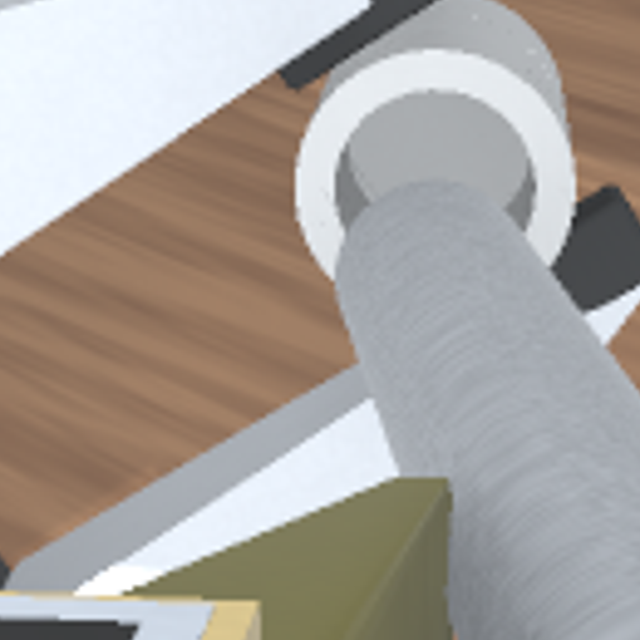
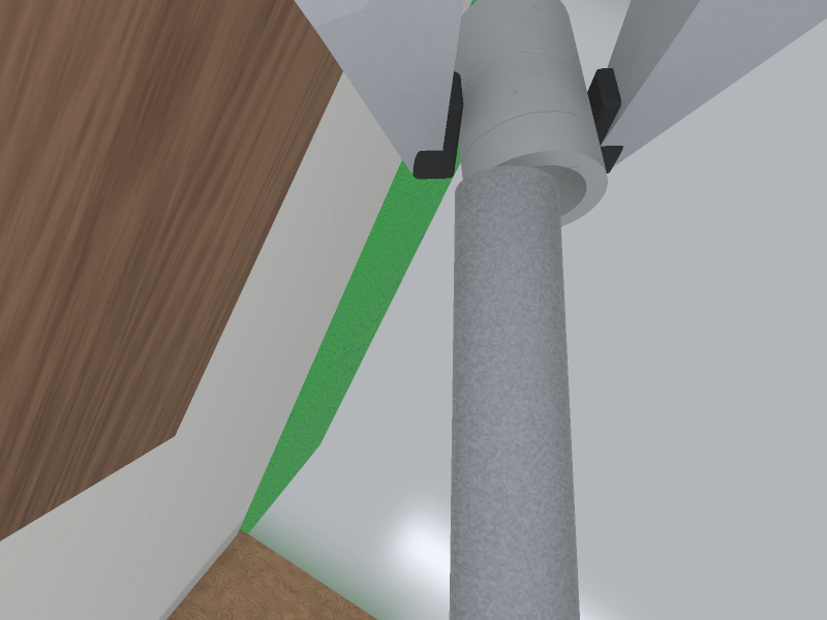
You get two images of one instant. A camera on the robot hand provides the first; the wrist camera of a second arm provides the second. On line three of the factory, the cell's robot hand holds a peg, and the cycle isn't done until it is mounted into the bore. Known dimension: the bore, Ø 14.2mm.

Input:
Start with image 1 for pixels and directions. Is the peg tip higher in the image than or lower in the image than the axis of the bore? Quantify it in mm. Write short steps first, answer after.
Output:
Tip at (432, 275), bore at (434, 189)
Gap along the axis ≈ 1.5 mm
Pushed straight in, it lands at (432, 270)
Its miss has a component of 81.3 px toward the bottom of the picture
Scale that way ≈ 13.77 px/mm
Offset = 81.3 / 13.77 = 5.9 mm
Answer: 5.9 mm lower
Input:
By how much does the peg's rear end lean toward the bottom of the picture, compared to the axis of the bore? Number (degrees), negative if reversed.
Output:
-1
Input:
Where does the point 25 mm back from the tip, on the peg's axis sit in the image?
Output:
(485, 375)
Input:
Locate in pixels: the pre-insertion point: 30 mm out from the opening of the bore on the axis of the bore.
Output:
(421, 300)
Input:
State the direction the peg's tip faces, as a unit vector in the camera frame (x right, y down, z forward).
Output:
[-0.10, -0.26, 0.96]
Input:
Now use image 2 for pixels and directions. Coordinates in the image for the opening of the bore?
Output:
(534, 198)
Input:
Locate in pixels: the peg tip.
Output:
(506, 193)
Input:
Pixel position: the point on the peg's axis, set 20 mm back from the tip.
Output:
(508, 338)
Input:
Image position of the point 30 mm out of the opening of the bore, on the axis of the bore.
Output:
(569, 407)
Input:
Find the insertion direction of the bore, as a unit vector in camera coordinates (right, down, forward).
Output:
[-0.05, -0.92, 0.39]
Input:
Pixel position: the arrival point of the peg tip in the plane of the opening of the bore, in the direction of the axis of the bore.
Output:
(504, 184)
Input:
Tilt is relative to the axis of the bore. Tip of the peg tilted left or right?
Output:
Right
